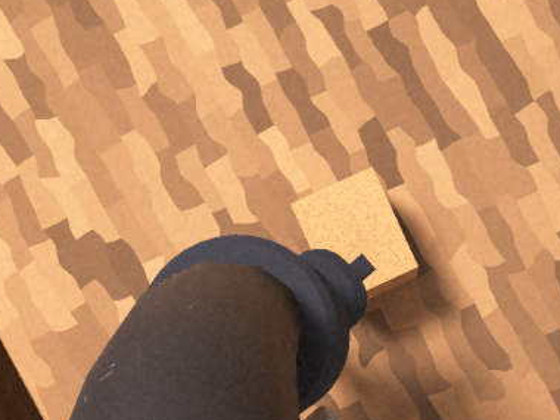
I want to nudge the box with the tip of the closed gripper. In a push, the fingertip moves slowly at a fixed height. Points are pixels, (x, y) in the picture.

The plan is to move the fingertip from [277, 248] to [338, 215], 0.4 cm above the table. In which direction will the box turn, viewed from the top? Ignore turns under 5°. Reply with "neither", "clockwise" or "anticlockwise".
clockwise

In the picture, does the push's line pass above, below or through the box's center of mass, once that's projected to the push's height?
Above it

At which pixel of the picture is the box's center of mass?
[358, 243]

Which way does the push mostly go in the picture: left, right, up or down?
right
